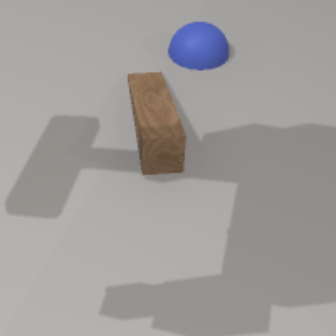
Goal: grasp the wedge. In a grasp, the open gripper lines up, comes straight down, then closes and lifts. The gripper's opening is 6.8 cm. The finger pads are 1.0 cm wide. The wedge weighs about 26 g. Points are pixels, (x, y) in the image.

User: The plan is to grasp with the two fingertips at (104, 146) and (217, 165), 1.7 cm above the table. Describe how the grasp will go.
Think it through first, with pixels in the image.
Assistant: Way in: clear.
The fingers overlap it by 1.3 cm from their tips.
They meet a corner or a slope.
That's too steep for friction to hold.
Answer: It slips out as the fingers close.
